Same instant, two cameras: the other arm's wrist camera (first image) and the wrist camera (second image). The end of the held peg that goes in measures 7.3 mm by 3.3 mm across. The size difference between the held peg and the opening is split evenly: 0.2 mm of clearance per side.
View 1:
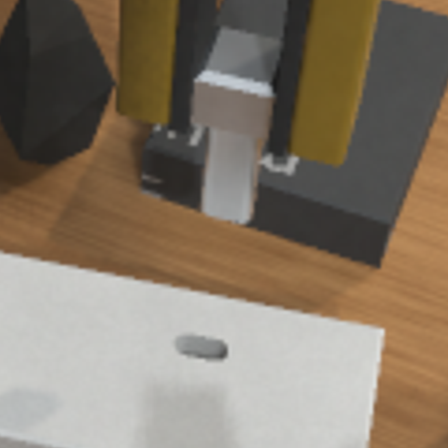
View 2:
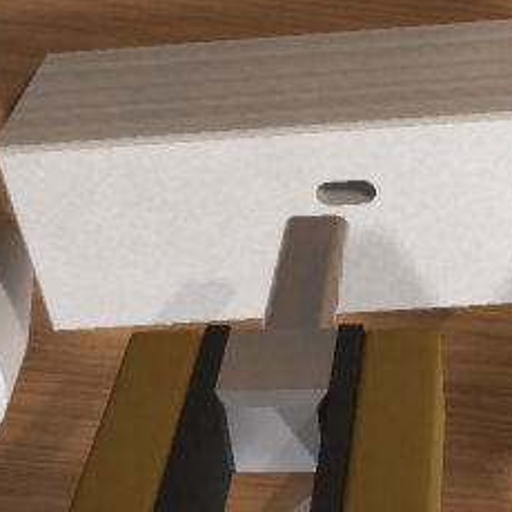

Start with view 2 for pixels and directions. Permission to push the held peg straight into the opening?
No. Roll the held peg 4° counterclockwise, as seen from its back end. Move the held peg 2.6 mm right and 9.5 mm to the far side. Then push it straight in.
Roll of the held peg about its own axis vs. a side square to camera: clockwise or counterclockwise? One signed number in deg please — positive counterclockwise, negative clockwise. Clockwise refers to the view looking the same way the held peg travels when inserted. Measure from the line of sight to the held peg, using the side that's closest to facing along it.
14
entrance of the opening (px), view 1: [201, 347]
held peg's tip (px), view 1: [226, 211]
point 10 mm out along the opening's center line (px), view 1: [206, 304]
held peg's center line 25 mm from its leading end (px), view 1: [242, 82]
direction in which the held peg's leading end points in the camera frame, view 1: [-0.03, 0.68, 0.73]
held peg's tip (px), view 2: [317, 225]
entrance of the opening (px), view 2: [345, 193]
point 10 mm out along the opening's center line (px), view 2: [336, 245]
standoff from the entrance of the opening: 18.3 mm
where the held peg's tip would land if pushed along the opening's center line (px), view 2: [336, 129]
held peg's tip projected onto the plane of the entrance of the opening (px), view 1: [216, 294]
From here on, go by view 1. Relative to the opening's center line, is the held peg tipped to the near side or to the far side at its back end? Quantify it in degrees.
0°
